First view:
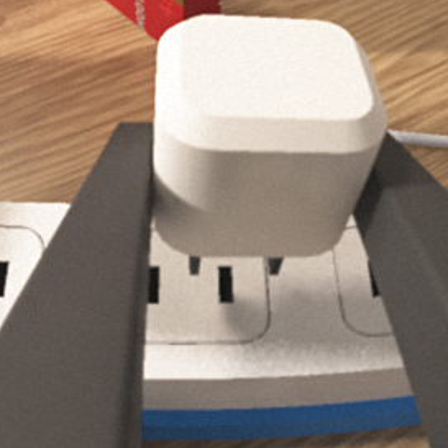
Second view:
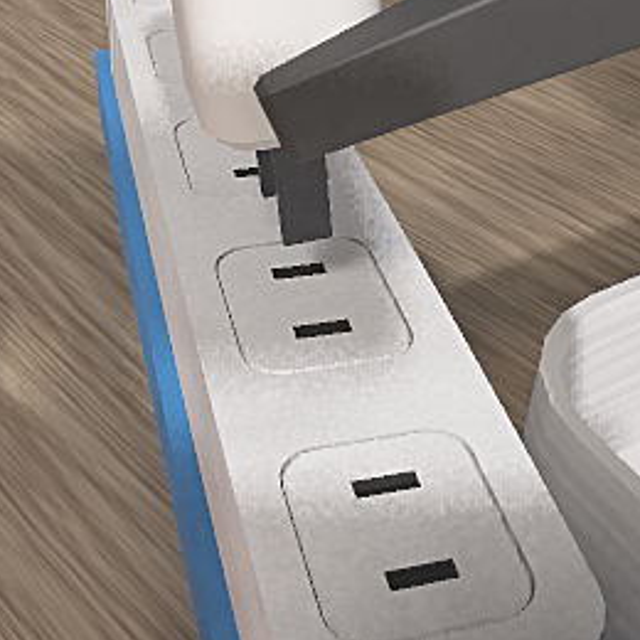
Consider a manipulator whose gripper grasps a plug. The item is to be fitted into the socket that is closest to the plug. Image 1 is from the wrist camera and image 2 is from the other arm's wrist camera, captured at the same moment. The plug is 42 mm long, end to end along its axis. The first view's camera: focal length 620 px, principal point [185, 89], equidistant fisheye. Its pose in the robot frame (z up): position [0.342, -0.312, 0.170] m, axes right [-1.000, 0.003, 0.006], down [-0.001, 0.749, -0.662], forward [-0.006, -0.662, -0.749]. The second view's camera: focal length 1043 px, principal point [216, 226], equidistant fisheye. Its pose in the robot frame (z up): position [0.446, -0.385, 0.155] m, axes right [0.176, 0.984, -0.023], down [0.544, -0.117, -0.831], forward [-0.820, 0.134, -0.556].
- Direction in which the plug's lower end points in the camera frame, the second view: [0.13, 0.84, 0.53]
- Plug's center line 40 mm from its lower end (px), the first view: [271, 74]
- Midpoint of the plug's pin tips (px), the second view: [295, 215]
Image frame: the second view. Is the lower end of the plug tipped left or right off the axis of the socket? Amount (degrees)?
Right, 6°
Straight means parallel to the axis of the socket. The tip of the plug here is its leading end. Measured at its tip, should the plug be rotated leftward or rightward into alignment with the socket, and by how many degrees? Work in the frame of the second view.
Leftward, 6°
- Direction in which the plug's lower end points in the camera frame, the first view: [-0.05, 0.74, 0.68]
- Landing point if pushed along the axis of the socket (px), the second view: [294, 268]
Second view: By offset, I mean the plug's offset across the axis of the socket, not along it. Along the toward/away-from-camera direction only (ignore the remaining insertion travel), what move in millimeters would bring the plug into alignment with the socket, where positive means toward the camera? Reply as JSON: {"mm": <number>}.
{"mm": 6.6}
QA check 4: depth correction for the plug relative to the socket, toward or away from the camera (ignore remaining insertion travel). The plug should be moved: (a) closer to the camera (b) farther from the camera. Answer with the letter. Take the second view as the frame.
a
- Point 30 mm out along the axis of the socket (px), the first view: [191, 194]
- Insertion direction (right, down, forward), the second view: [0.02, 0.83, 0.56]
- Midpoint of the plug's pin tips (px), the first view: [232, 260]
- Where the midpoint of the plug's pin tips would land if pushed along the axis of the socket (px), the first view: [229, 281]
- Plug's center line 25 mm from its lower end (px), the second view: [275, 40]
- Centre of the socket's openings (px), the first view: [189, 284]
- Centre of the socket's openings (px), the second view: [310, 299]
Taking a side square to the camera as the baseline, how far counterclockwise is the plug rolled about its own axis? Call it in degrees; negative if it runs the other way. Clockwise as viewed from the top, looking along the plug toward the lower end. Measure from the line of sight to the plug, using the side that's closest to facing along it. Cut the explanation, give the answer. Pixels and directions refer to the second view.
+10
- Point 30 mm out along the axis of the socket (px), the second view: [316, 93]
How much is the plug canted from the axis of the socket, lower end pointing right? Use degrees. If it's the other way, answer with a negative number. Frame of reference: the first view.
-2
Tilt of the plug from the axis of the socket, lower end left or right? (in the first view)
Left
